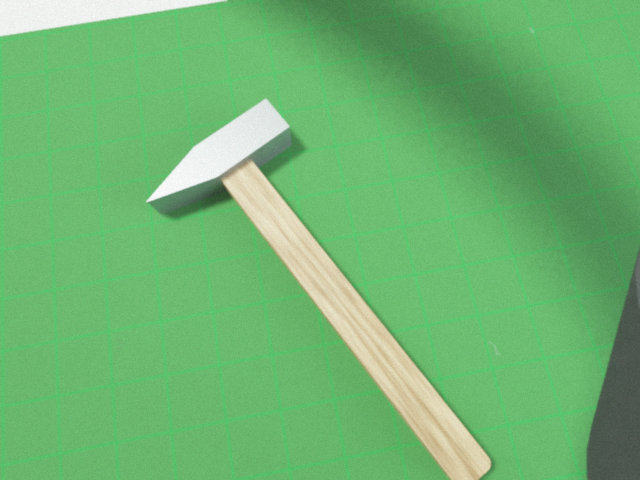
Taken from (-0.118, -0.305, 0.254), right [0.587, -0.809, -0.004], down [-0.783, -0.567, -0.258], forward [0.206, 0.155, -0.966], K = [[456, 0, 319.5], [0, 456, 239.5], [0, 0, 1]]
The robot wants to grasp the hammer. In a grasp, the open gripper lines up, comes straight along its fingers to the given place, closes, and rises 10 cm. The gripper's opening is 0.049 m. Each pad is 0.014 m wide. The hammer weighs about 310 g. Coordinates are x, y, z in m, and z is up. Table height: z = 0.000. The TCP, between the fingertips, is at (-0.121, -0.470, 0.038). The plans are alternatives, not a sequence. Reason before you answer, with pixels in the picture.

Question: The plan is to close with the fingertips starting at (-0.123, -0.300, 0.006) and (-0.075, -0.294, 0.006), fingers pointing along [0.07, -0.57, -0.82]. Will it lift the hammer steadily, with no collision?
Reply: Open fingertips: (309, 364) and (352, 283)
Their height above the table: 0.006 m
Way in: a finger hits the hammer at (332, 263).
Answer: No.

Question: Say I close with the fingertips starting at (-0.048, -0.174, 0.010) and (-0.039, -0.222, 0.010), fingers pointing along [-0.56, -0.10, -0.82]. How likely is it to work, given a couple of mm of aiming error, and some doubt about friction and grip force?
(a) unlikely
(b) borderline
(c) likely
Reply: Open fingertips: (213, 127) and (286, 160)
Their height above the table: 0.010 m
Way in: clear.
The fingers overlap it by 0.020 m from their tips.
Width at the pads: 0.033 m
Once gripped, the pads press on it head-on.
Weight: about 310 g
Center of mass: (244, 175)
The pads can hold that.
Answer: c
